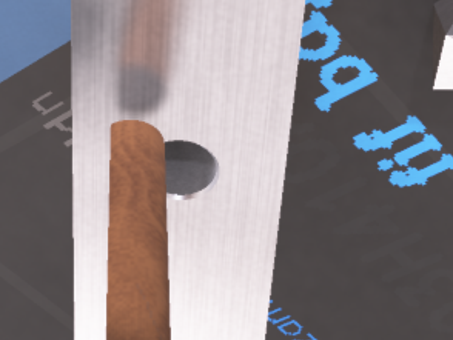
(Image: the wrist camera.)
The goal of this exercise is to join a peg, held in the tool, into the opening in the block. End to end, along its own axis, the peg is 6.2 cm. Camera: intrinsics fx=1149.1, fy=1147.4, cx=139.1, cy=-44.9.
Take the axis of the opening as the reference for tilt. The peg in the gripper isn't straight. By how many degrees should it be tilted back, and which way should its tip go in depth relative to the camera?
2°, tip away from the camera

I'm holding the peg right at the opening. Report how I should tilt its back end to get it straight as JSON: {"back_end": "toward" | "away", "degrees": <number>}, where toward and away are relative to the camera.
{"back_end": "toward", "degrees": 2}

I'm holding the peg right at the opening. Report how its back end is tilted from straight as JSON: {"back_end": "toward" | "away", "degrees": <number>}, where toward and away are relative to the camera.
{"back_end": "away", "degrees": 2}

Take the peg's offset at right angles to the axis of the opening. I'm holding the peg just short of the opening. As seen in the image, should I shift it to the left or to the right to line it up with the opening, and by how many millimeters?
To the right, 6 mm

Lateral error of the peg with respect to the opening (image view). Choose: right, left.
Left

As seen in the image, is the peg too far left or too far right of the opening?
Too far left

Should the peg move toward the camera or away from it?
away

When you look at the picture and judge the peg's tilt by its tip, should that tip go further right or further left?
The tip should go further right.
